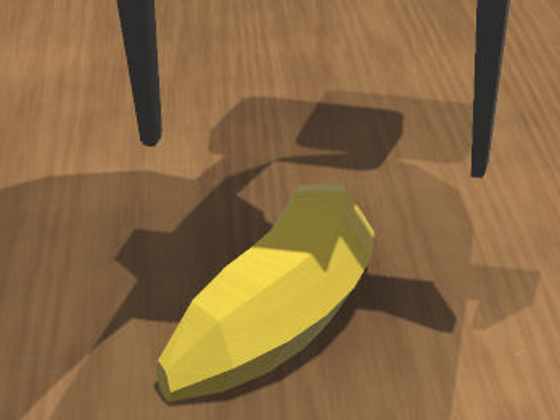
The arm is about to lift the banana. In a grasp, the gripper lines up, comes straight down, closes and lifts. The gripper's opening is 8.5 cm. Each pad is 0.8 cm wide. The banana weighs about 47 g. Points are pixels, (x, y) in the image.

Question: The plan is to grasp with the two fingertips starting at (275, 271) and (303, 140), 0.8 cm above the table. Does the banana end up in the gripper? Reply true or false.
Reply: false
